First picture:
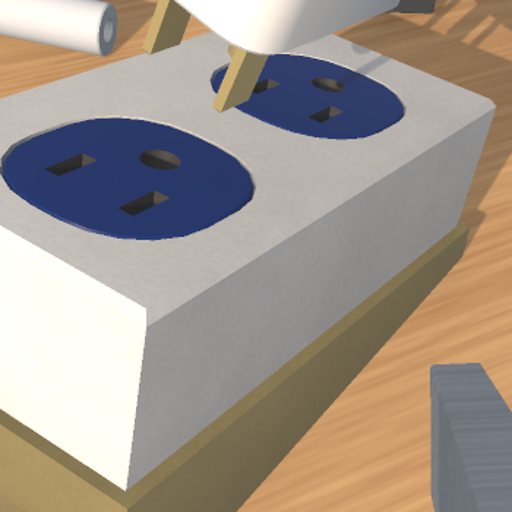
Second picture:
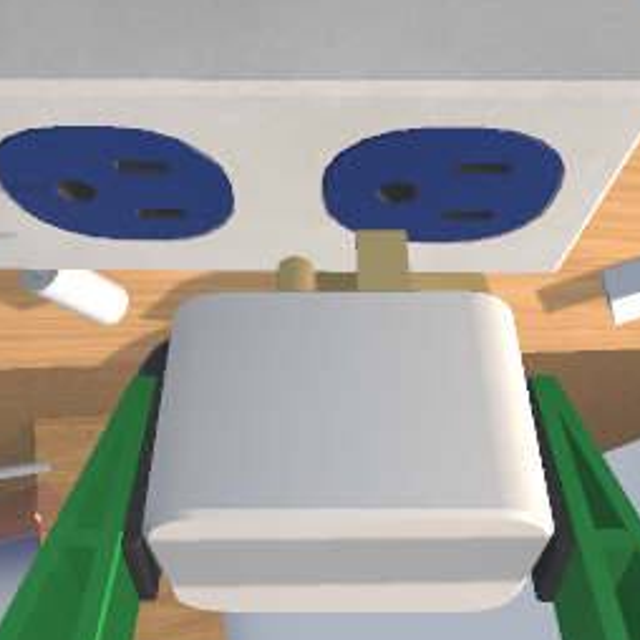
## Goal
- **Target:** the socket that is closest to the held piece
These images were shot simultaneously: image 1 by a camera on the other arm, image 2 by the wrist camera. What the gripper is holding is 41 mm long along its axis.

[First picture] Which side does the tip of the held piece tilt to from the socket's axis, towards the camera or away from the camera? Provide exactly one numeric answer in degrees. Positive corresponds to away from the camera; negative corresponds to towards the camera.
10

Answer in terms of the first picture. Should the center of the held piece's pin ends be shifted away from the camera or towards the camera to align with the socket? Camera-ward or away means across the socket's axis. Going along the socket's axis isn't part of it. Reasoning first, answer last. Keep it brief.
The first picture: tip at (217, 67), socket at (132, 172)
The second picture: tip at (339, 265), socket at (438, 193)
Let g be the gap along the axis, d the offset away from the first picture's camera, and s the offset to the right in the first picture
s ≈ 9.6 mm
In the first picture it looks 15.6 mm out along the axis: 0.88 g + 0.47 d - 0.02 s = 15.6
In the second picture it looks -13.6 mm across the axis (right is positive): -0.89 d - 0.45 s = -13.6
Solving: g = 12.4 mm, d = 10.4 mm
Answer: Towards

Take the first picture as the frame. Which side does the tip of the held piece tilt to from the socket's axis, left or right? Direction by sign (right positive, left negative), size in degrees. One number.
-12
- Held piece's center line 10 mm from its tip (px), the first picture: (243, 5)
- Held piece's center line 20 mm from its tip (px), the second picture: (342, 393)
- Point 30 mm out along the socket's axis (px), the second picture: (449, 398)
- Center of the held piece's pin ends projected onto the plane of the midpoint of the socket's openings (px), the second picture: (340, 185)
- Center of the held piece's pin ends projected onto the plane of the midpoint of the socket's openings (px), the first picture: (205, 148)
